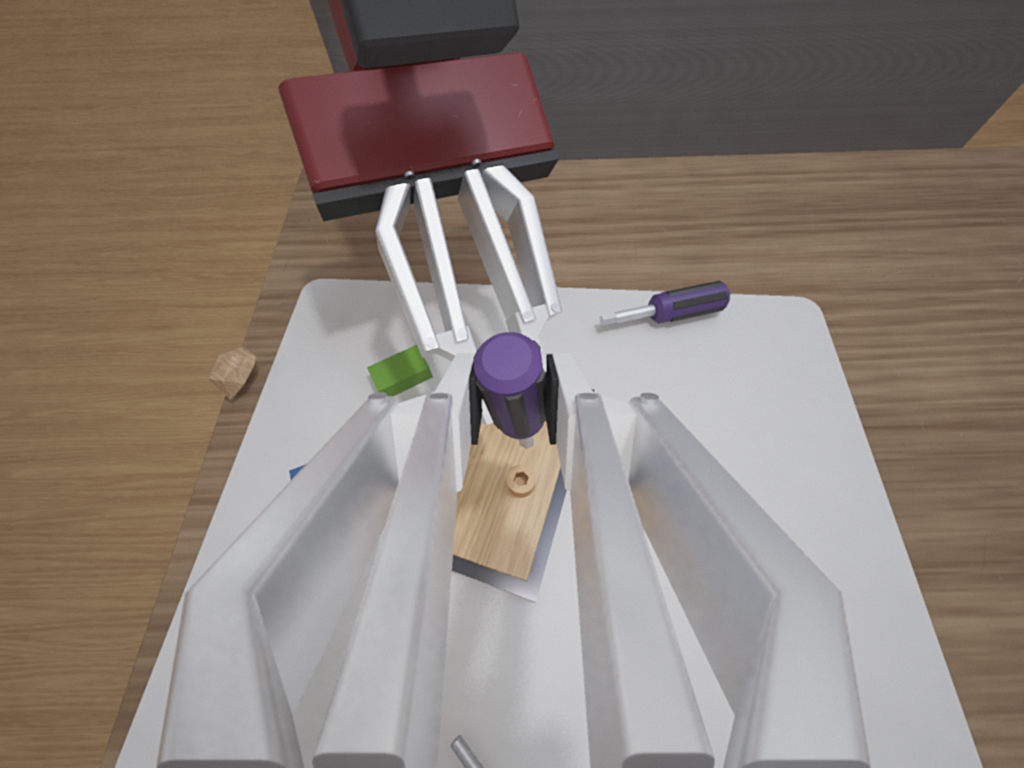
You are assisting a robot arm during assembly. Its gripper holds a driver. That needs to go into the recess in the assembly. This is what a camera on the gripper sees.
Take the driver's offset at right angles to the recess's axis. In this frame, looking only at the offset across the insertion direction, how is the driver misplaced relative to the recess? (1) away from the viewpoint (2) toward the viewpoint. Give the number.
1
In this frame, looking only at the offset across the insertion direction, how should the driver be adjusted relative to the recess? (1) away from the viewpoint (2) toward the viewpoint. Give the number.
2
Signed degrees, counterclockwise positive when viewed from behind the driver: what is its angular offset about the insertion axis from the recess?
+19
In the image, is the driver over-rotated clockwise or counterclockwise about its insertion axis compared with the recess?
counterclockwise
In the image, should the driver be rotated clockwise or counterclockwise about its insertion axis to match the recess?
clockwise
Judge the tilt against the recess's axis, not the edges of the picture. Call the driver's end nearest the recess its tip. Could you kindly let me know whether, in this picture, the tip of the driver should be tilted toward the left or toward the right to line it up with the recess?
The tip should be tilted toward the left.
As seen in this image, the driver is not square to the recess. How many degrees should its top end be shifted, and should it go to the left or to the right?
4 degrees, to the right
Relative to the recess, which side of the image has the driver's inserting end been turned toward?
Right
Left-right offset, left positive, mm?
-2.8 mm
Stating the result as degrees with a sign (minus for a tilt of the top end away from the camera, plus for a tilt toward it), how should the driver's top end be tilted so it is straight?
-6°
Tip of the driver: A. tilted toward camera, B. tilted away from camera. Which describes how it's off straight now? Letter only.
B
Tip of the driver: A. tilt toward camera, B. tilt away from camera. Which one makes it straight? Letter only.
A
